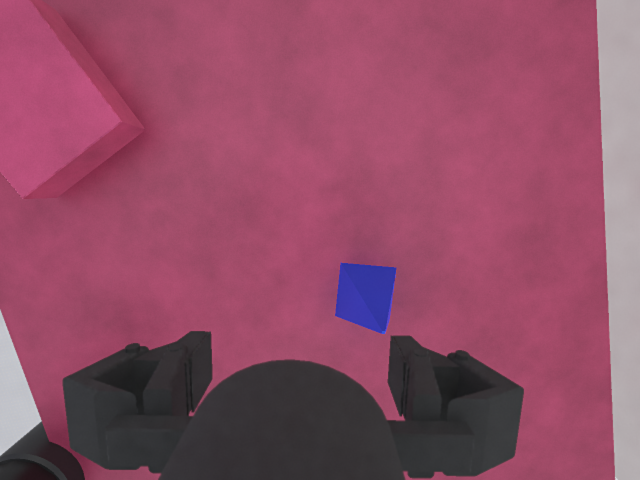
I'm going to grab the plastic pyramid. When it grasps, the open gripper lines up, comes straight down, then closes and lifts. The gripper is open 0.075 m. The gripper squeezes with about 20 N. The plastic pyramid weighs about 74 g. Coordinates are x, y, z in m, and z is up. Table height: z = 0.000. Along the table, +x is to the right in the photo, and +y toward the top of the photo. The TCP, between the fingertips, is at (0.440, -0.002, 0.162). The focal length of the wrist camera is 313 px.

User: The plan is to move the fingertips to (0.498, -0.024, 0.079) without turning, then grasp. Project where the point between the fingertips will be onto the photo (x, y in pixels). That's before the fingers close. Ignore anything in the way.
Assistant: (391, 323)

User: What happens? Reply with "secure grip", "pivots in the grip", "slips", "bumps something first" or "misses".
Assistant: secure grip

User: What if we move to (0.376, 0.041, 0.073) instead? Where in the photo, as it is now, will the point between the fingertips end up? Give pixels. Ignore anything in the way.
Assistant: (214, 229)

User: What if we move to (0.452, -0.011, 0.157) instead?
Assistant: (330, 369)

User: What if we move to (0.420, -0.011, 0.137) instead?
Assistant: (265, 347)

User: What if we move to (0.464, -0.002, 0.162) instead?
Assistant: (358, 357)

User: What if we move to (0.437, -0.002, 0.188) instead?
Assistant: (288, 398)

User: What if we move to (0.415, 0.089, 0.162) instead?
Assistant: (233, 132)

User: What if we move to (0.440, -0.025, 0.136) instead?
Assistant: (303, 371)
